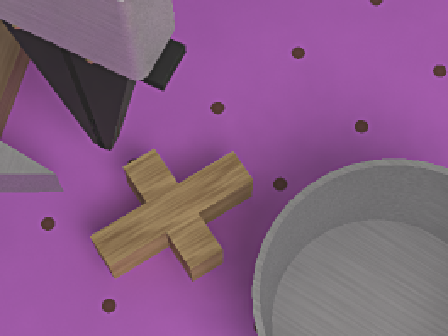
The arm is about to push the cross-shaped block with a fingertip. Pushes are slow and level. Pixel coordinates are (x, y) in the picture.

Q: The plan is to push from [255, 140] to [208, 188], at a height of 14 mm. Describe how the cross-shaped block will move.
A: It slides along with almost no turn.
